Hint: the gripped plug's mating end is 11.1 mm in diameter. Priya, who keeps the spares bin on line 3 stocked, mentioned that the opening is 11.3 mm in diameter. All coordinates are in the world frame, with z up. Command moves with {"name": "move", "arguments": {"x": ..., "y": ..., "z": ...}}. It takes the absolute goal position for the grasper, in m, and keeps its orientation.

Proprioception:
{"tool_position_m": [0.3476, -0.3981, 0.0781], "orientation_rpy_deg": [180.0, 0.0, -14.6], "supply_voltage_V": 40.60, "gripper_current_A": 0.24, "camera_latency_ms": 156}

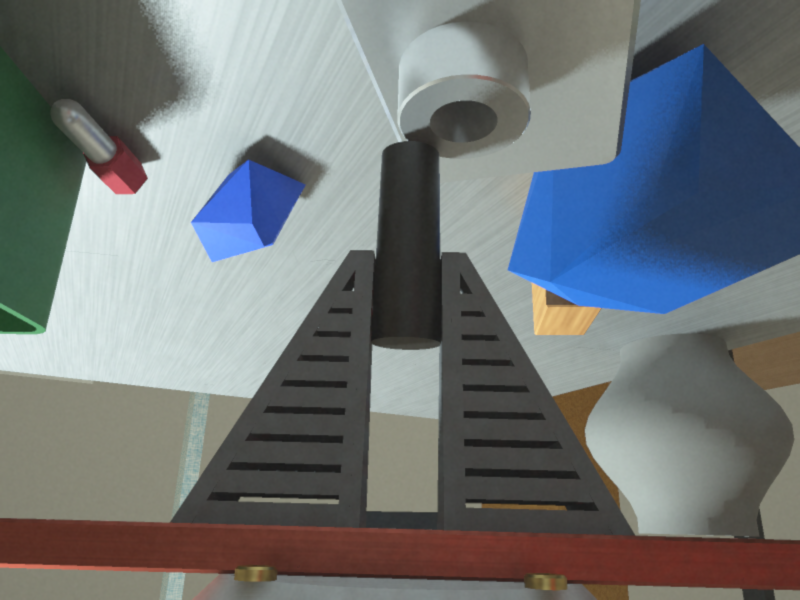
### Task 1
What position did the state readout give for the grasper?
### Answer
[0.3476, -0.3981, 0.0781]

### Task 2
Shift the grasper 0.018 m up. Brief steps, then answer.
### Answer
Now at [0.3476, -0.3981, 0.0781]
Move by [0.0000, 0.0000, 0.0180]
x: 0.3476 + 0.0000 = 0.3476
y: -0.3981 + 0.0000 = -0.3981
z: 0.0781 + 0.0180 = 0.0961
Final answer: {"name": "move", "arguments": {"x": 0.3476, "y": -0.3981, "z": 0.0961}}

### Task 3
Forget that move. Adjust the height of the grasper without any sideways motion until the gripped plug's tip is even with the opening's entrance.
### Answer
{"name": "move", "arguments": {"x": 0.3476, "y": -0.3981, "z": 0.0774}}
